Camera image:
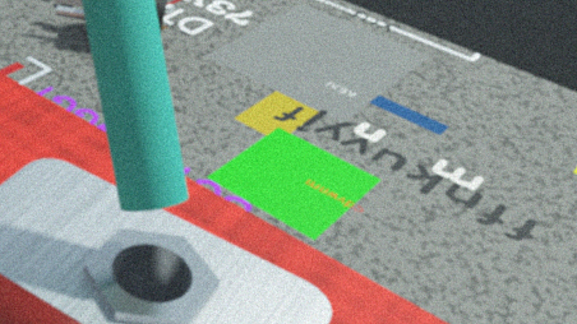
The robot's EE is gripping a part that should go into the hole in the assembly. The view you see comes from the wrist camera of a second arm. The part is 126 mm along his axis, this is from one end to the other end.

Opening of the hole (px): [152, 272]
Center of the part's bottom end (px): [154, 202]
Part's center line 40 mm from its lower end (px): [125, 45]
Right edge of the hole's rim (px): [192, 281]
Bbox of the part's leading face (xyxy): [120, 193, 188, 211]
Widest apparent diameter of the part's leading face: 69 px
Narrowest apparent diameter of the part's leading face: 15 px
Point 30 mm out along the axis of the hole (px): [171, 183]
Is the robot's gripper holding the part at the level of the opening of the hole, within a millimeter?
No
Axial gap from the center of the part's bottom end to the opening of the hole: 17.8 mm
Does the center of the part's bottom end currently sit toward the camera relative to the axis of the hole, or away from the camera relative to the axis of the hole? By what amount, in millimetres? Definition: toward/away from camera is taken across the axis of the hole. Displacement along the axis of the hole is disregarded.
Away, 6.3 mm
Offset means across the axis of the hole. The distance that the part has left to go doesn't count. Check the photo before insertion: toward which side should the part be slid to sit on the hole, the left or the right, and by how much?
The right, 3.2 mm
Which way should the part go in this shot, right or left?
It should go right.
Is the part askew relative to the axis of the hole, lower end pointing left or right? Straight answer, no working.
Right
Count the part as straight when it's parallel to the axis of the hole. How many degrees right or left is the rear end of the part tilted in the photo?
21° left.
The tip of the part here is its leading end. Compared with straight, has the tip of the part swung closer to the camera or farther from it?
closer
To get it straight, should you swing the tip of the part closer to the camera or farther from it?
farther
